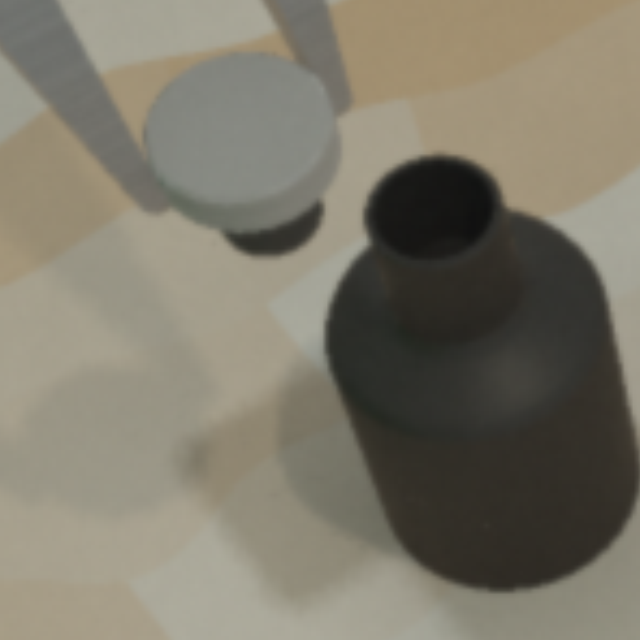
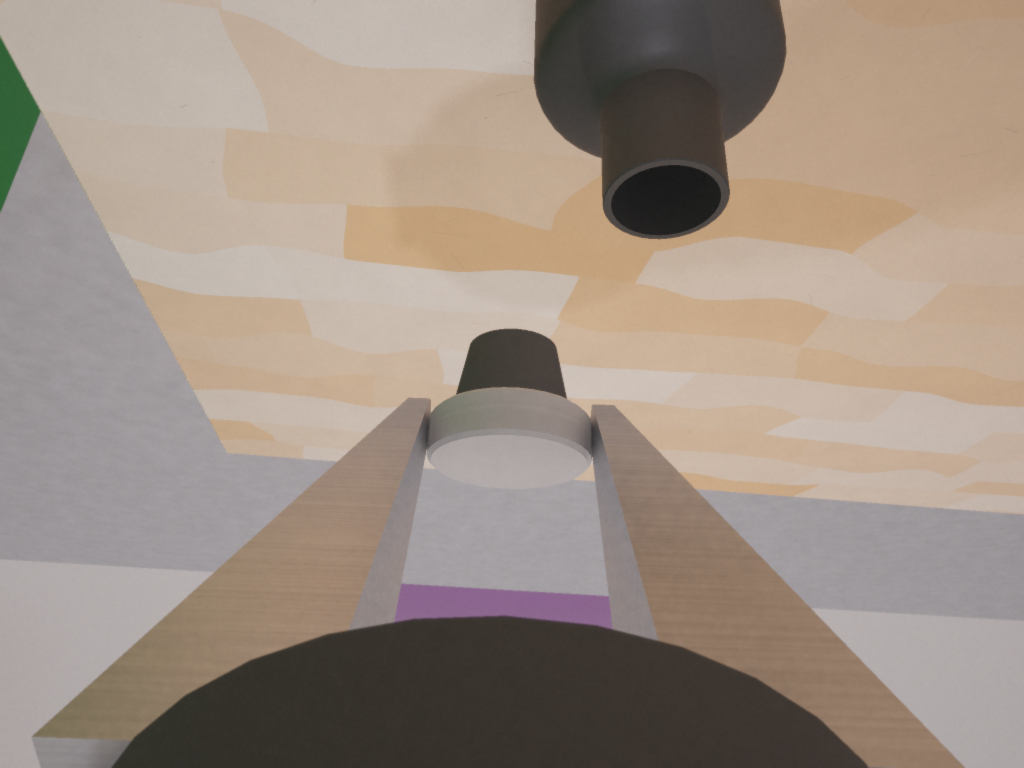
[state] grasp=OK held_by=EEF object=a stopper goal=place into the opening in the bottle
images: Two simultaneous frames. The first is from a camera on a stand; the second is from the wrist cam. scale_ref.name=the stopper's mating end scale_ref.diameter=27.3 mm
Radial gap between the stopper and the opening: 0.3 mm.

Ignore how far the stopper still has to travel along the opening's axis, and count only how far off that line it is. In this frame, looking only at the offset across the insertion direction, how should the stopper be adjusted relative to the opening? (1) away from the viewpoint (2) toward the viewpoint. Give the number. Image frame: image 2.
2

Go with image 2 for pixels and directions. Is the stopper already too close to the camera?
No

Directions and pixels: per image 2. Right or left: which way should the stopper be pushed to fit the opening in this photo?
It should be pushed to the right.

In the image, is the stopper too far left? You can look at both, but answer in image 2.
Yes

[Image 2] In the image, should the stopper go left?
No
